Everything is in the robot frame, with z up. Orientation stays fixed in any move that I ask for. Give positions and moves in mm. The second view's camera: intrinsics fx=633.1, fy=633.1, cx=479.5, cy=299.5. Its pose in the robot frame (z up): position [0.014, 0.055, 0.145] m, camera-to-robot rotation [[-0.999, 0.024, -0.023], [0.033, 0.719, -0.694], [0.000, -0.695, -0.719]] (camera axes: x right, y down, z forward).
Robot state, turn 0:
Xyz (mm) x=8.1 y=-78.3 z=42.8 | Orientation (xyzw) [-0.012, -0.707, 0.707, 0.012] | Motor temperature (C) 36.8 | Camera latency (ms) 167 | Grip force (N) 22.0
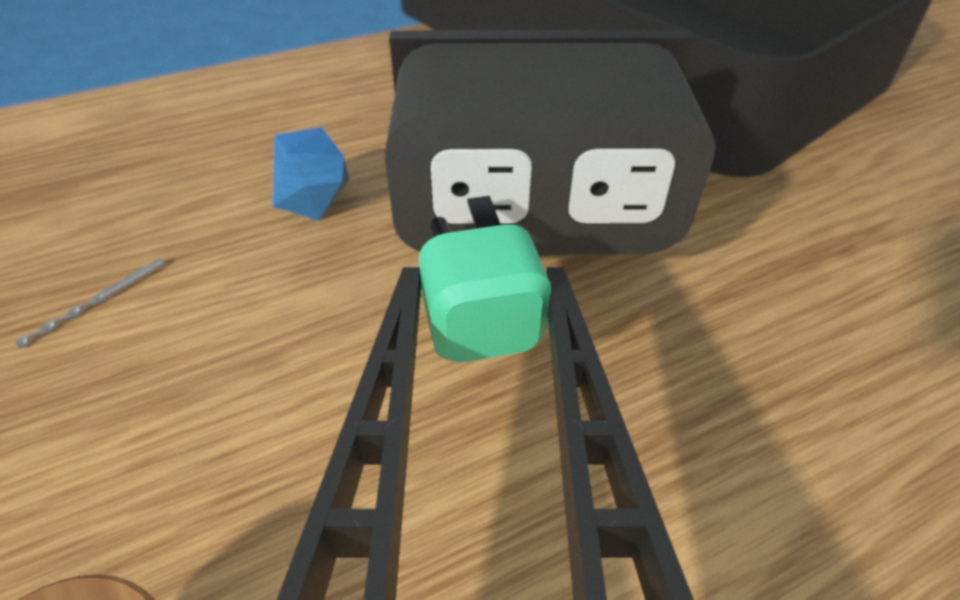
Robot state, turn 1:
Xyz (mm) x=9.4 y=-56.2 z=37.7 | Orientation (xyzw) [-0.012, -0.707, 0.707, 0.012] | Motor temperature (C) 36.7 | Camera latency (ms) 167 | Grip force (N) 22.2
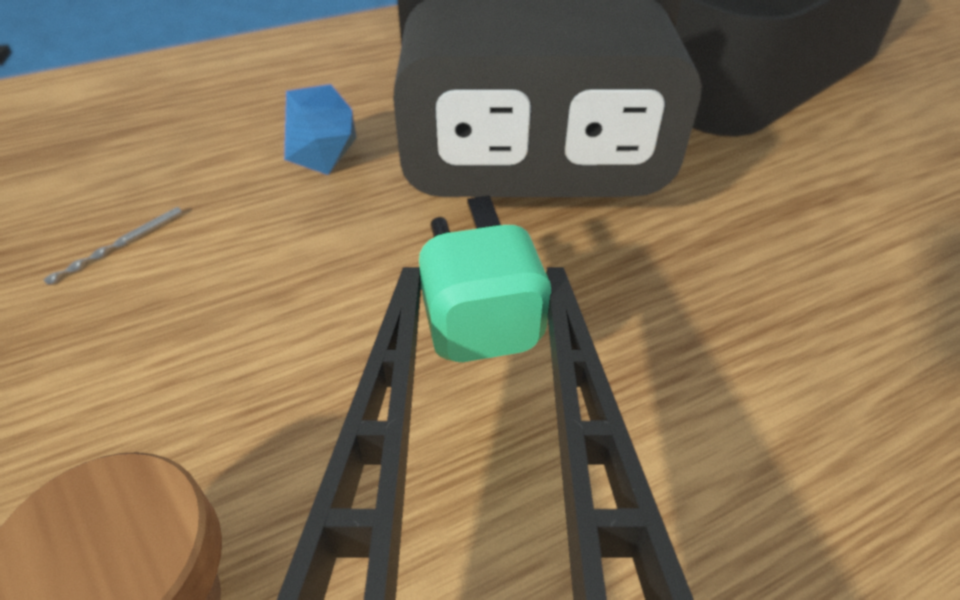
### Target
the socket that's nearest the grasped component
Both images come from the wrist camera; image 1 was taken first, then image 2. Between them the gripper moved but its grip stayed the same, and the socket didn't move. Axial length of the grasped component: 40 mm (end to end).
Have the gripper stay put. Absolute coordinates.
x=9.4 y=-56.2 z=37.7
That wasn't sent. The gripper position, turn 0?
x=8.1 y=-78.3 z=42.8
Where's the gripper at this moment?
x=9.4 y=-56.2 z=37.7
